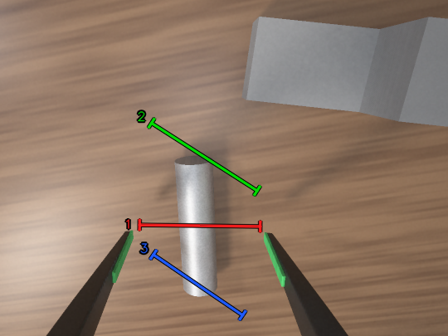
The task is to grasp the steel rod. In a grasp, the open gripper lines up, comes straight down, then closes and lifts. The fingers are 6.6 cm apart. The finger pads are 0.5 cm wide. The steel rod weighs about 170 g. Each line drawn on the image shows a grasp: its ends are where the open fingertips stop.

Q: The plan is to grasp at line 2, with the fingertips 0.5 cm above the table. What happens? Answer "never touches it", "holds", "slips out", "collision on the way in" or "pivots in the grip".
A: slips out
